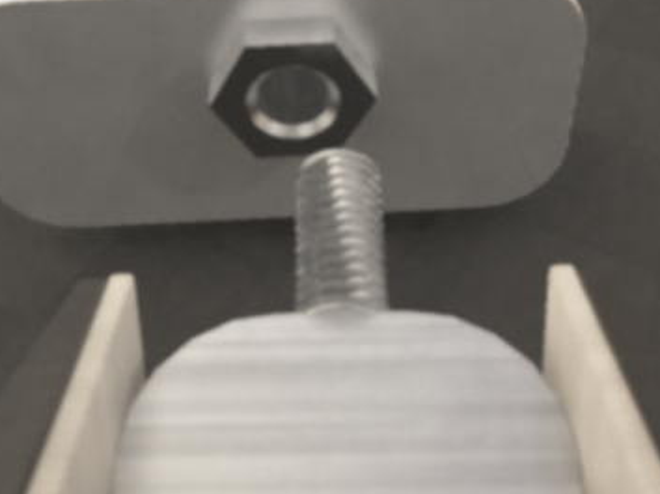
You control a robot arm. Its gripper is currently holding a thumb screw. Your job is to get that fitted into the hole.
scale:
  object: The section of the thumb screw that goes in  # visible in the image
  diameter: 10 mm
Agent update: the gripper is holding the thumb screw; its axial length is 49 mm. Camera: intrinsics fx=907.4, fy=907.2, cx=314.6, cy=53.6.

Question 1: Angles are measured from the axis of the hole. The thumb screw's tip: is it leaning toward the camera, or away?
toward

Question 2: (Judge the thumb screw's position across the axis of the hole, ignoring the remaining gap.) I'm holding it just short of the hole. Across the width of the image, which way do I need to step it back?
To the left.

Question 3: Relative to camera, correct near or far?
Far

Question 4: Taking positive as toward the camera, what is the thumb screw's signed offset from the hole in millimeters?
+3 mm

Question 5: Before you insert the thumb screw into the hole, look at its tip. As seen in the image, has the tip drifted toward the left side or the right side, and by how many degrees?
The right side, 2 degrees

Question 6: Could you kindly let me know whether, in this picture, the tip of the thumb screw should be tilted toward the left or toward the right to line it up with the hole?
The tip should be tilted toward the left.
